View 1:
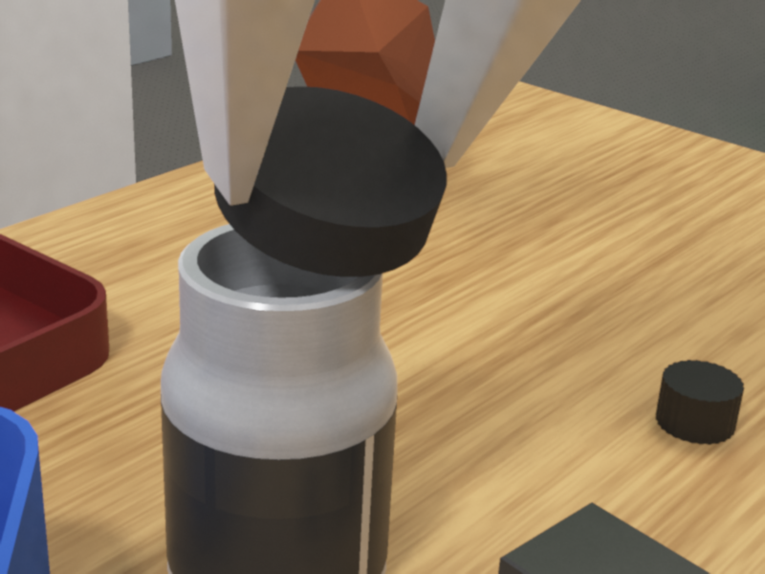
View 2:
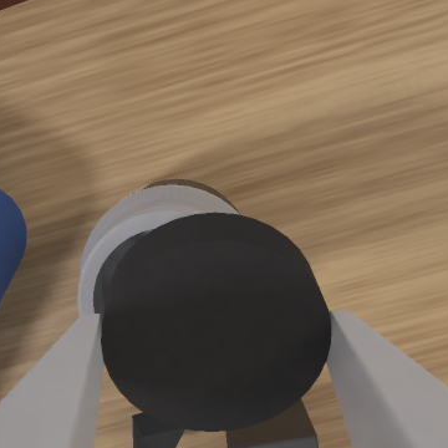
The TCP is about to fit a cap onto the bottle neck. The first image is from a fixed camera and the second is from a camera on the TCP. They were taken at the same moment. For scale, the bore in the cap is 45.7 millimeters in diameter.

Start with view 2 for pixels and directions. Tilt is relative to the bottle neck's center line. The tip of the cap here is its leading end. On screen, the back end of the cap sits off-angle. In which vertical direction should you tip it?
Up

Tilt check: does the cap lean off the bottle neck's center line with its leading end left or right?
left

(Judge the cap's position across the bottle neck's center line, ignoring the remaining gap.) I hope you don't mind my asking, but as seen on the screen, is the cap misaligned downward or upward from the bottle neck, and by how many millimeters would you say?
Upward, 0.7 mm

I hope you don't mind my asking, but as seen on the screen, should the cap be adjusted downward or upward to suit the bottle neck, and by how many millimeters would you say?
Downward, 0.7 mm
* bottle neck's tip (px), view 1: x=281, y=258
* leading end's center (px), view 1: x=323, y=203
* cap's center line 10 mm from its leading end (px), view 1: x=333, y=166
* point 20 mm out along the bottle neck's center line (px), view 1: x=282, y=173
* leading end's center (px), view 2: x=211, y=309
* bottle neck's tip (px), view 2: x=167, y=301
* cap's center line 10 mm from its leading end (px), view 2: x=214, y=333
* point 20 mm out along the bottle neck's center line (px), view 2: x=162, y=322
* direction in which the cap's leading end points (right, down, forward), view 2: [-0.01, -0.48, 0.88]
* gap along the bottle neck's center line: 10.7 mm
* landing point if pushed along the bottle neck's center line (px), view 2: x=210, y=299
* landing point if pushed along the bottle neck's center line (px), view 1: x=321, y=247

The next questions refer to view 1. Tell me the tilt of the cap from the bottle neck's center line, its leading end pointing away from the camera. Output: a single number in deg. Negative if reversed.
14
